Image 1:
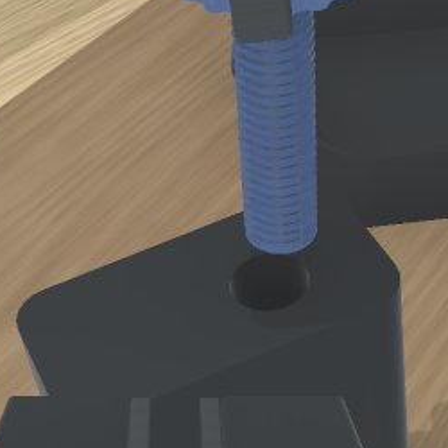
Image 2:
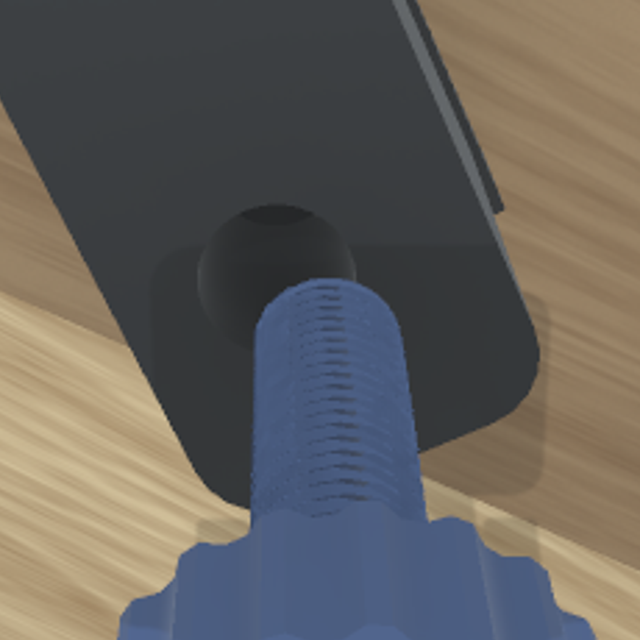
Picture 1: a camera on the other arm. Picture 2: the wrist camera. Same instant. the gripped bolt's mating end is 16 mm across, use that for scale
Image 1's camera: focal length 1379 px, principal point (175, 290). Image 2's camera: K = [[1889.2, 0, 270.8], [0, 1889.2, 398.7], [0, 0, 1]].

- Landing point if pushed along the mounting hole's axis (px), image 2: (325, 311)
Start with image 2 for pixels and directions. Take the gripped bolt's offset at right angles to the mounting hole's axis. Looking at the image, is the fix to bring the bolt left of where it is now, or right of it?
The fix is to bring it left.
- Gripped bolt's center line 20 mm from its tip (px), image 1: (278, 159)
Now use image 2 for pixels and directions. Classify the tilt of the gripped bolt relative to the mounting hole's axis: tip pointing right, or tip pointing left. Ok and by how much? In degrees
0°
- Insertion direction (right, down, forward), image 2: [0.00, -0.39, 0.92]
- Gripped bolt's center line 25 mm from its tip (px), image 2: (334, 455)
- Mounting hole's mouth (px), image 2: (276, 280)
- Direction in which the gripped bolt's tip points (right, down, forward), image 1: [0.08, 0.69, 0.71]
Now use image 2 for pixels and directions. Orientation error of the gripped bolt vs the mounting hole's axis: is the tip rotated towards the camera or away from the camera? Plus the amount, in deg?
4° towards
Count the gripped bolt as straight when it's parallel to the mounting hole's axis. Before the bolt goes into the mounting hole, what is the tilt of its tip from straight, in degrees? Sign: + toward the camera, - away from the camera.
+4°
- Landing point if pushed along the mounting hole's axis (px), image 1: (285, 262)
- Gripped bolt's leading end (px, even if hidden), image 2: (328, 343)
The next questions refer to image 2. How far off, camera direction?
3.8 mm too far from the camera.
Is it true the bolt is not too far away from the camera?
No
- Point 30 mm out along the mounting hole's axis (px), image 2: (277, 385)
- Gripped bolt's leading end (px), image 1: (281, 230)
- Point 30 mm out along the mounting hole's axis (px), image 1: (254, 177)
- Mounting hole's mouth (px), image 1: (269, 281)
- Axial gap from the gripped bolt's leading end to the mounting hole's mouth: 9.8 mm
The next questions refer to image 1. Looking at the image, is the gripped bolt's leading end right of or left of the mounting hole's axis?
Right
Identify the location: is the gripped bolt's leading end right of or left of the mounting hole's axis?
Right
